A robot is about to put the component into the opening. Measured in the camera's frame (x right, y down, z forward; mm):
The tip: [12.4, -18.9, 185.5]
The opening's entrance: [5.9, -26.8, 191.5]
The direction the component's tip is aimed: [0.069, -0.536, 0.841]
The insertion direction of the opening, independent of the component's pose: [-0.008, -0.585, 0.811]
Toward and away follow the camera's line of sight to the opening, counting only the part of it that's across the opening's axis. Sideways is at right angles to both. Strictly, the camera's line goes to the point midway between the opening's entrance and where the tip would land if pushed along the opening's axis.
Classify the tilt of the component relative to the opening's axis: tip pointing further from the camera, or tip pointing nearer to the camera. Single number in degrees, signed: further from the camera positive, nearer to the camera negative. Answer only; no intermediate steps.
4
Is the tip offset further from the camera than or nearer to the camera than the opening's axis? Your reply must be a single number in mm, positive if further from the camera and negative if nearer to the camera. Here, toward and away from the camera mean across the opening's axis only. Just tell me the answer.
3.6
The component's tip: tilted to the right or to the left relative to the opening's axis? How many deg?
right, 4°
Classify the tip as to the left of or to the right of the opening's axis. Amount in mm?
right, 6.0 mm
